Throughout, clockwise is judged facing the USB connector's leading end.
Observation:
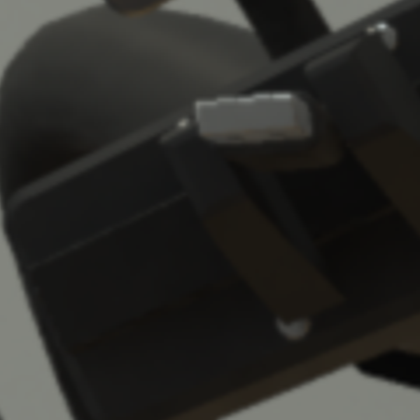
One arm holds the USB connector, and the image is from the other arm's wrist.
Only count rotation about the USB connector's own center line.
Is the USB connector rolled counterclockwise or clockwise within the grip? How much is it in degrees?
clockwise, 22°
